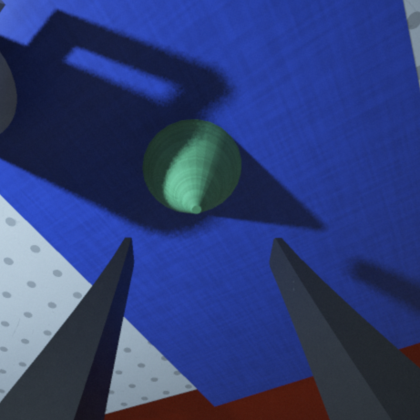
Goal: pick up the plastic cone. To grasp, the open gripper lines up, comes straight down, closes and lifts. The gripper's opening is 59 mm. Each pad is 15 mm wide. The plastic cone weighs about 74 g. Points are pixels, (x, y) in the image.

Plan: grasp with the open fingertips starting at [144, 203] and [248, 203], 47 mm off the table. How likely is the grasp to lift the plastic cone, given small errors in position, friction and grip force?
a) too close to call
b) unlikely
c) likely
a
